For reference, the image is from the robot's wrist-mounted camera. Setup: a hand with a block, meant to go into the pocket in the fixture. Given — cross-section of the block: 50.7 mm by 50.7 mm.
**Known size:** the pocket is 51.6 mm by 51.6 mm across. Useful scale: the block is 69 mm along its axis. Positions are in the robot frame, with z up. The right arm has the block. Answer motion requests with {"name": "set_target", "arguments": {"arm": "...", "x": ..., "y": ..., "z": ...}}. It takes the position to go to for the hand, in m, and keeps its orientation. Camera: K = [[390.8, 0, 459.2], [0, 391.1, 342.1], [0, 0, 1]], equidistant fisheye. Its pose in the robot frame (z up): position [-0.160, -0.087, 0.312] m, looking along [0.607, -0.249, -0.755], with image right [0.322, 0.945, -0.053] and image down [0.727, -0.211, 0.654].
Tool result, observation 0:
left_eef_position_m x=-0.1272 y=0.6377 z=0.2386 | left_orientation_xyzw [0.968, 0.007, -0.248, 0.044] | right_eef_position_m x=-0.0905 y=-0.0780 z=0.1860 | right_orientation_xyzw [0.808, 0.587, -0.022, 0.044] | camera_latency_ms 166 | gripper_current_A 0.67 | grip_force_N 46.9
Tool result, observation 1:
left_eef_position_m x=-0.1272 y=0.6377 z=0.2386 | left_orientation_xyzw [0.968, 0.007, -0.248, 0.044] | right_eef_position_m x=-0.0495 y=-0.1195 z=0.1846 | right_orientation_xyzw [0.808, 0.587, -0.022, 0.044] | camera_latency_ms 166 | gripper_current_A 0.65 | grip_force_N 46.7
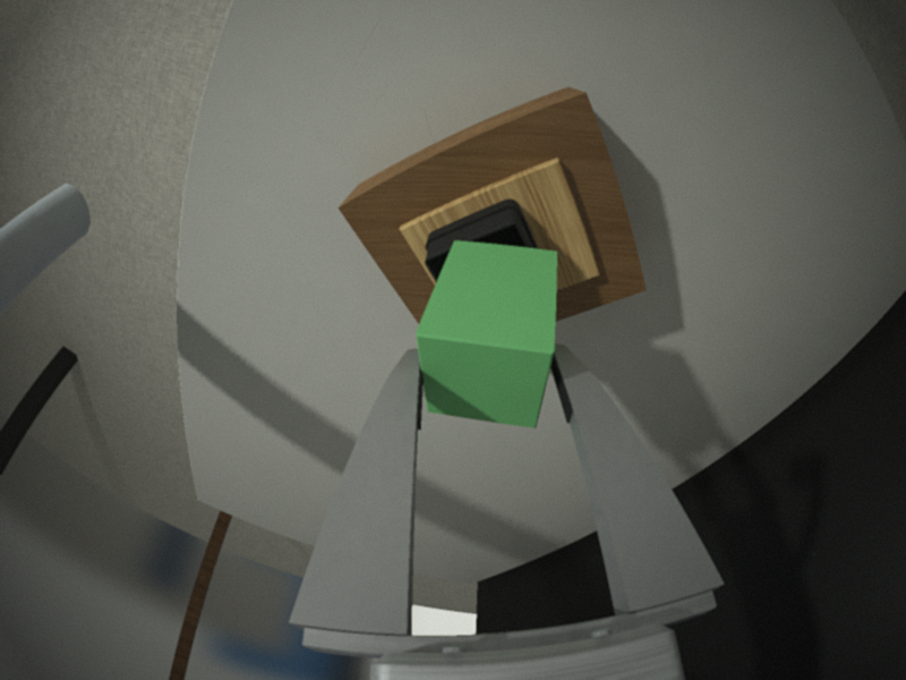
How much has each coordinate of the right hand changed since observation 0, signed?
x=0.0410 y=-0.0415 z=-0.0014
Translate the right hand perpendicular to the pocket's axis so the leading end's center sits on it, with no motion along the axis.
{"name": "set_target", "arguments": {"arm": "right", "x": -0.0492, "y": -0.1268, "z": 0.1846}}
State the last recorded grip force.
46.7 N
